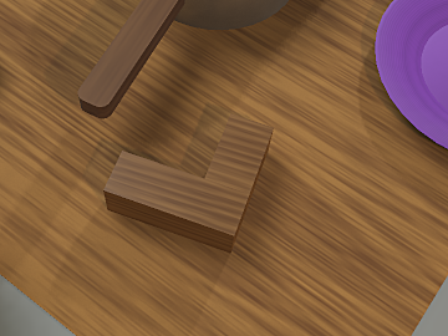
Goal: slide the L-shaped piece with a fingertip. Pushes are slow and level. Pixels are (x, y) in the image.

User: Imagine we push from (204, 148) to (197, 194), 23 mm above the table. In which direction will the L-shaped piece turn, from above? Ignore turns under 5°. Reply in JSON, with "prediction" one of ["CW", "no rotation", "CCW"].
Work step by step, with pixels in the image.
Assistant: In the image, it goes mostly down.
The center of mass is at (200, 187). Projected to the push's height, it's at (200, 181).
The push's line passes through the center of mass.
Pushing down, through the center of mass, slides it with almost no turn.
Answer: {"prediction": "no rotation"}
